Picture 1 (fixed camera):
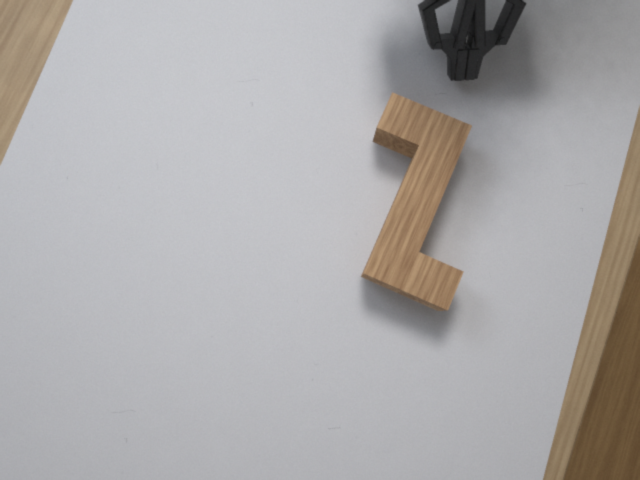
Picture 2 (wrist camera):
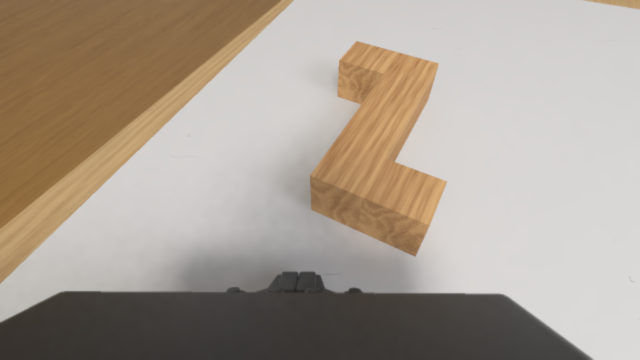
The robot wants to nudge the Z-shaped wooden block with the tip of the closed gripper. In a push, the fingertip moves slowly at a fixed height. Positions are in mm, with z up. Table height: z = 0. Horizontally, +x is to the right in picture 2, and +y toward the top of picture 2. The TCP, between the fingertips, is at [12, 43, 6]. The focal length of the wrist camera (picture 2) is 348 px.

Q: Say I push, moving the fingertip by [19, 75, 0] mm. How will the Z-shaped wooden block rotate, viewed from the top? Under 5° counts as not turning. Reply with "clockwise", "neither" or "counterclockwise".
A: clockwise
